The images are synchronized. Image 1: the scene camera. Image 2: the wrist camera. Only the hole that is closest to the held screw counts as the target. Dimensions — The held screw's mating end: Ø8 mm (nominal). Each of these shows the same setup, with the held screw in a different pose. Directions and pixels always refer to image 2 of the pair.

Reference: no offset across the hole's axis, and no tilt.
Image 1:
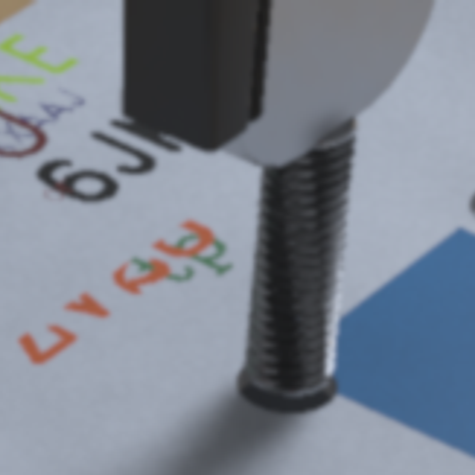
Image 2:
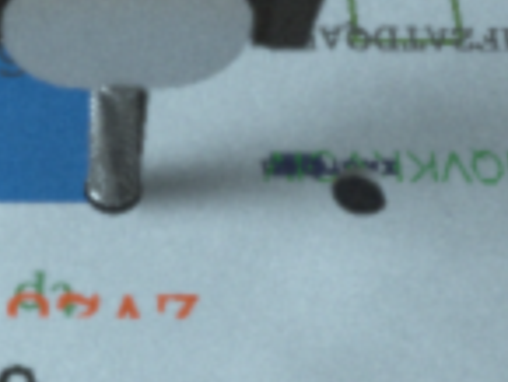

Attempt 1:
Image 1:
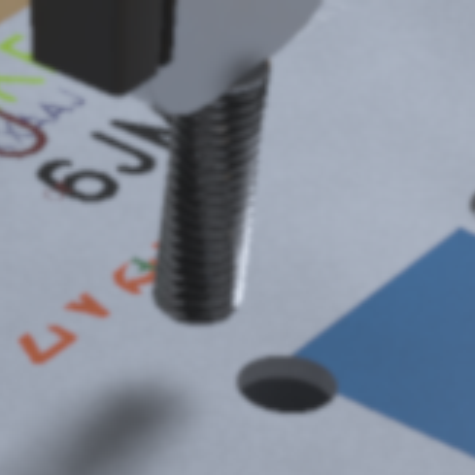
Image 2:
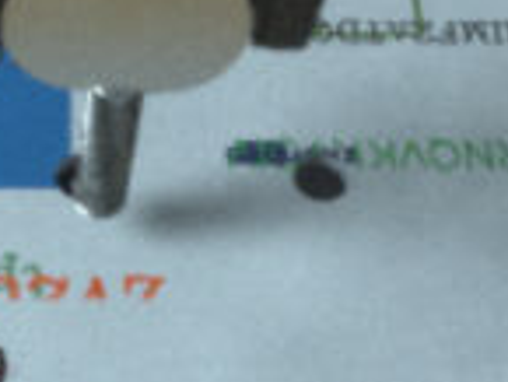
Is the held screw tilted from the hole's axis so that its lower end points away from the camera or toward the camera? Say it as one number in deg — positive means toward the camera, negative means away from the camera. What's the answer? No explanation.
+5

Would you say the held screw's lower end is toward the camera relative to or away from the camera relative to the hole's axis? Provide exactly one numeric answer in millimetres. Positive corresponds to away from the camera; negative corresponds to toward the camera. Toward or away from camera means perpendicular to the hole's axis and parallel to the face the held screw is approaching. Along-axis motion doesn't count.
-8.6

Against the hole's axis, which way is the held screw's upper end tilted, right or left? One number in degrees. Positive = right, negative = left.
+3

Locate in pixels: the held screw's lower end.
x=100, y=199

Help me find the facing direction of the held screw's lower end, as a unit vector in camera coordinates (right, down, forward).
[-0.06, 0.48, 0.88]

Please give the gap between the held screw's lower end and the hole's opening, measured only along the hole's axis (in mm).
6.3 mm

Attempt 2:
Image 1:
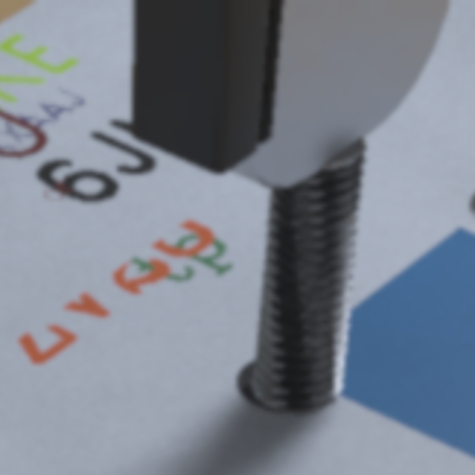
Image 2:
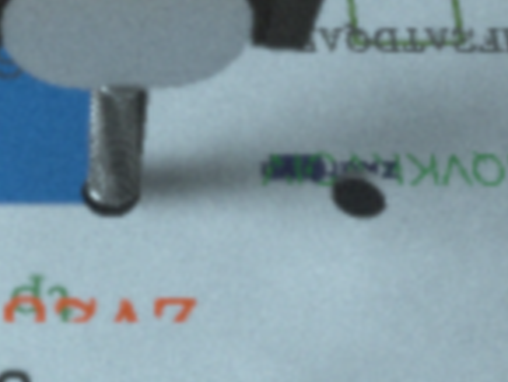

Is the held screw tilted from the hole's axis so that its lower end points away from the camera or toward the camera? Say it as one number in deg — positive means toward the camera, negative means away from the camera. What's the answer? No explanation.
0

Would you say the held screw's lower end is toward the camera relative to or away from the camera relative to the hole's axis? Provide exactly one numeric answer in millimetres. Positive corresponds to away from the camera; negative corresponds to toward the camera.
+1.4

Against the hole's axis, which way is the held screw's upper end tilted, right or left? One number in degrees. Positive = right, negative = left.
0

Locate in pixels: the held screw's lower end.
x=113, y=184

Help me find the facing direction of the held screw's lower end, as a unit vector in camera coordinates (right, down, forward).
[0.00, 0.40, 0.91]

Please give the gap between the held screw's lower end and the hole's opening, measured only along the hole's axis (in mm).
0.2 mm

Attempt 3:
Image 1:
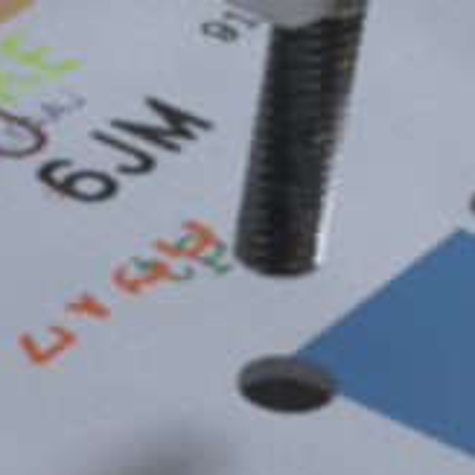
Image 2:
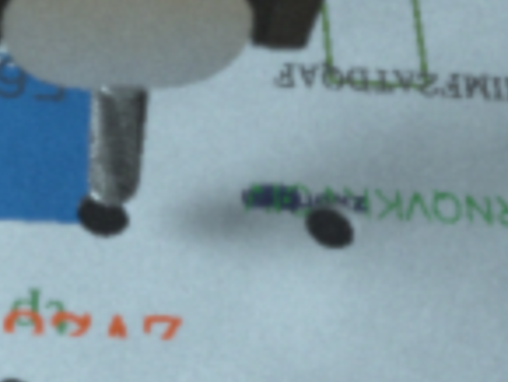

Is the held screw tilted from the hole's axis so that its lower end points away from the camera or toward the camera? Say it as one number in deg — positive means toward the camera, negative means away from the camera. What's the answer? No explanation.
+1

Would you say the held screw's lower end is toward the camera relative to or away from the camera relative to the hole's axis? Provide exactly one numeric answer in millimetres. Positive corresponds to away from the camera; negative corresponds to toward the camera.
-2.4

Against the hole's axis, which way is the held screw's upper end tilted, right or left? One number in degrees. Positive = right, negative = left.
-5

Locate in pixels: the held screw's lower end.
x=113, y=184

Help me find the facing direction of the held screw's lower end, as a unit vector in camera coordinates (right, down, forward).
[0.00, 0.40, 0.91]

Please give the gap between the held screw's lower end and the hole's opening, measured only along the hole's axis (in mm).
12.2 mm

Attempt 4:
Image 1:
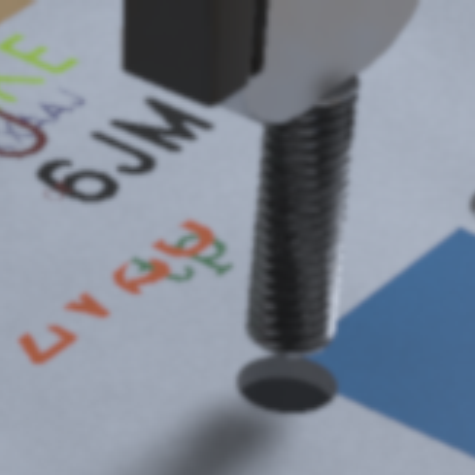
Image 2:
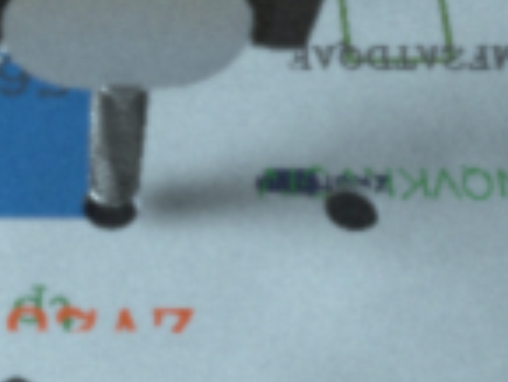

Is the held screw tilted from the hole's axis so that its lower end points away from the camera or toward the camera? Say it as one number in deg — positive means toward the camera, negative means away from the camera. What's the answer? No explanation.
0

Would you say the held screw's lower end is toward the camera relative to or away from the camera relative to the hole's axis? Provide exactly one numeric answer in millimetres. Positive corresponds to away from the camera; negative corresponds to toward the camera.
0.0

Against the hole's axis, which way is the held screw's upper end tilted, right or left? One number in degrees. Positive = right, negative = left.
0

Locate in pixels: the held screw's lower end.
x=113, y=185

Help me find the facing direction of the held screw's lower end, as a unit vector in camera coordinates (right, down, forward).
[0.00, 0.41, 0.91]

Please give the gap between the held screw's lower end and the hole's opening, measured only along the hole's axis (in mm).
5.5 mm

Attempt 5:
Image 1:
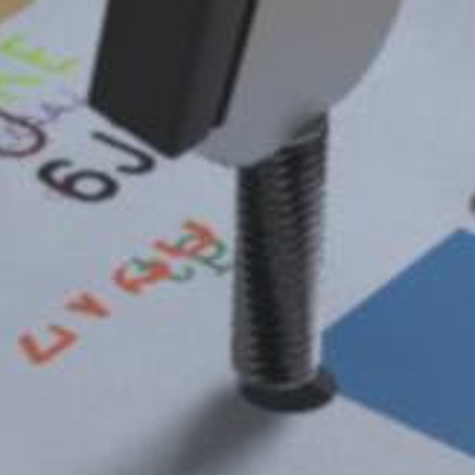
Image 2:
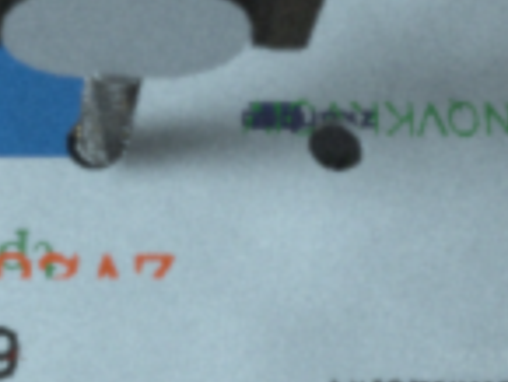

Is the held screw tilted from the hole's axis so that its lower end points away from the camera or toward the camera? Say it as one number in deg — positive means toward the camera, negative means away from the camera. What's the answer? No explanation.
-1

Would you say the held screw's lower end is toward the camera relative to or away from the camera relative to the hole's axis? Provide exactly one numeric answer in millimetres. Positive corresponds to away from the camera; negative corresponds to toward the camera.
-0.8

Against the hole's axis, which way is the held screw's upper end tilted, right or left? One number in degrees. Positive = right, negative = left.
+3

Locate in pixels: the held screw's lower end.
x=101, y=141

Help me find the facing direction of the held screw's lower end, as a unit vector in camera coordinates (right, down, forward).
[-0.05, 0.20, 0.98]

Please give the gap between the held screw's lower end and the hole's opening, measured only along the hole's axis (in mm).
2.3 mm
